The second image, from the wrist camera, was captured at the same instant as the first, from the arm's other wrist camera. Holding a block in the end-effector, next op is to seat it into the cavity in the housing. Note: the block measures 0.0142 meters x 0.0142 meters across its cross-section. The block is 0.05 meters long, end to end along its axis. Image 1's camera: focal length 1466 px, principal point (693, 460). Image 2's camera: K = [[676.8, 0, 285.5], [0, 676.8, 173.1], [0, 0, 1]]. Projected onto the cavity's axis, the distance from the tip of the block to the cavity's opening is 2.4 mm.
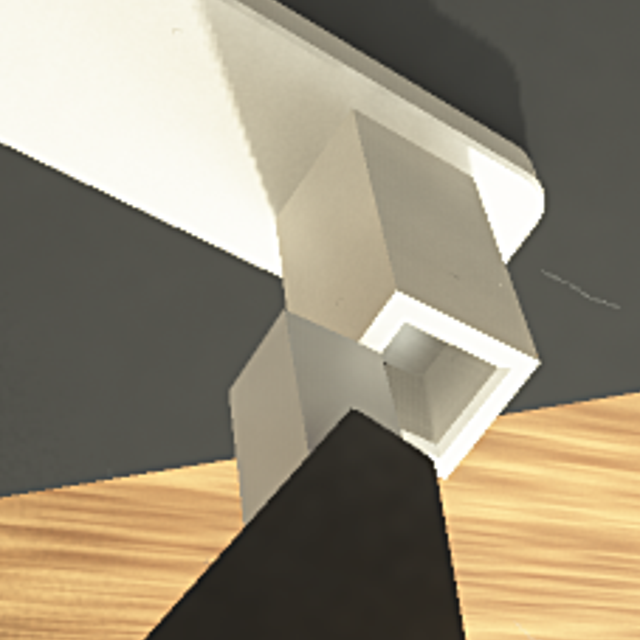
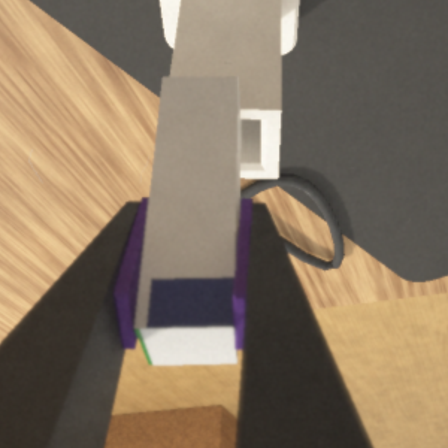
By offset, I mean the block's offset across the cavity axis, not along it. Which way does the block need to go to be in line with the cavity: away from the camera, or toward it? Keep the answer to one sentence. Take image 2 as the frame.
It needs to go away from the camera.
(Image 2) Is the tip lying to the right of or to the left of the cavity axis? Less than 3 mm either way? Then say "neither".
Left
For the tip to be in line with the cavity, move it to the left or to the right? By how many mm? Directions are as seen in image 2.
5.2 mm right
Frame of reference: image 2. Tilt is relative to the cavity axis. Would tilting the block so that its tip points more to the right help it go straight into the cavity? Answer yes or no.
yes
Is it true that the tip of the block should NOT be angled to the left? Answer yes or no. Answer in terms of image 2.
yes
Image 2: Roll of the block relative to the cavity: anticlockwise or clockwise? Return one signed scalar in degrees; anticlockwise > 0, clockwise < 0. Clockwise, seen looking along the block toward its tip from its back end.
1
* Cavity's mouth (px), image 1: (422, 389)
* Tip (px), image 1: (305, 371)
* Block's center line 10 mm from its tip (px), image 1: (313, 414)
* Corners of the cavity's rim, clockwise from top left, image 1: (406, 325), (500, 371), (437, 449), (343, 408)
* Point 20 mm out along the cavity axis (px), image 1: (444, 479)
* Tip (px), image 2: (203, 102)
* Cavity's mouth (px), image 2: (225, 145)
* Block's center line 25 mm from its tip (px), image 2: (197, 208)
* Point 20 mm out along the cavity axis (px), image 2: (220, 223)
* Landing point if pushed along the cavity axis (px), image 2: (204, 93)
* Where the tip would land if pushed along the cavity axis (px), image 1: (304, 361)
